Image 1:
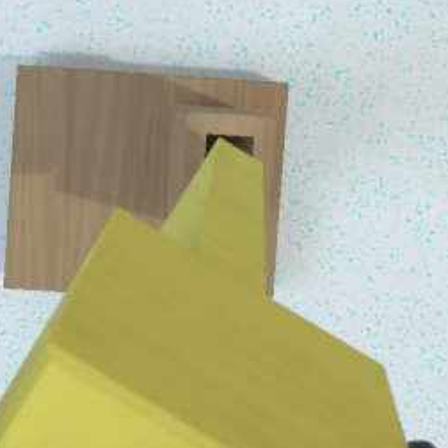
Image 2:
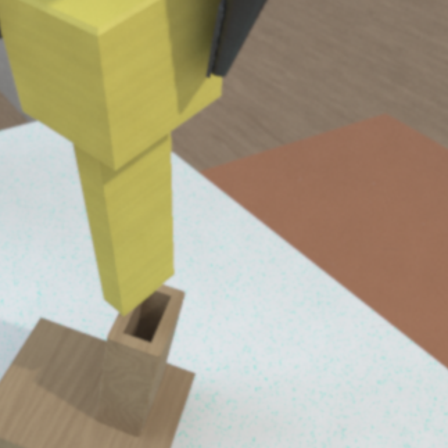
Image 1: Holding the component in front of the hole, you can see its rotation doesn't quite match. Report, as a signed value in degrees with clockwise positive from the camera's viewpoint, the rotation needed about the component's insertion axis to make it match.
-27 degrees
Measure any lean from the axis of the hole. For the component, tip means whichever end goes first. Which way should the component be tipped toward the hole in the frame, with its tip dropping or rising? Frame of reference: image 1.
dropping
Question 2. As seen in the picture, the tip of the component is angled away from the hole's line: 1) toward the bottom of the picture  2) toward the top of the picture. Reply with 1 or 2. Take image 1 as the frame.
2
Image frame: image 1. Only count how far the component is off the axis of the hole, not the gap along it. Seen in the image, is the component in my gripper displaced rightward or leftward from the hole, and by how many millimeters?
Leftward, 5.8 mm
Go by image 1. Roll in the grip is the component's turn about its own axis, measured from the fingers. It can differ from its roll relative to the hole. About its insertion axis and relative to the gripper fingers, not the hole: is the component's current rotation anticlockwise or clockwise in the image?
clockwise
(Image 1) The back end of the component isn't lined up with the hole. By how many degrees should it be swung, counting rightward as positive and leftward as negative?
+9°
